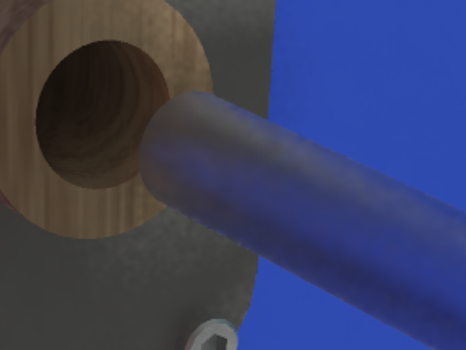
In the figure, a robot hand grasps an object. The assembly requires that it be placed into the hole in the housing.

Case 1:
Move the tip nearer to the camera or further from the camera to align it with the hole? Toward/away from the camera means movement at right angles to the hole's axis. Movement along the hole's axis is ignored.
Nearer
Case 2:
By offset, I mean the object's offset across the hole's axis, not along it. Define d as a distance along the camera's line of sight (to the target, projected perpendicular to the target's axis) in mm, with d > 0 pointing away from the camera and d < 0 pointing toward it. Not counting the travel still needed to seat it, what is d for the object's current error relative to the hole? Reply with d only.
4.1
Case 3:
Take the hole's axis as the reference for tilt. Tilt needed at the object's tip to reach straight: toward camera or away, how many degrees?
Away, 2.5°
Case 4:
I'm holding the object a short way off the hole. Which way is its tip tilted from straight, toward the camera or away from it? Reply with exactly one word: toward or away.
toward
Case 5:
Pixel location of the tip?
(189, 150)
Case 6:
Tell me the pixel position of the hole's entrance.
(105, 116)
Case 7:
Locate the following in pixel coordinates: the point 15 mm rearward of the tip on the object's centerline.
(348, 229)
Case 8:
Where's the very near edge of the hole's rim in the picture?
(44, 84)
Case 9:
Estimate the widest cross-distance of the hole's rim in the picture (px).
152
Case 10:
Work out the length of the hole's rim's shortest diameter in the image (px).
131
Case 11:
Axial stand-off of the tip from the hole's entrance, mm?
3.5 mm
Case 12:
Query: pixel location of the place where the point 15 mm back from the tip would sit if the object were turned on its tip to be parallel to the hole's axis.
(340, 229)
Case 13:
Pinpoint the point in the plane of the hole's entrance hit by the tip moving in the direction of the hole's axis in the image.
(157, 133)
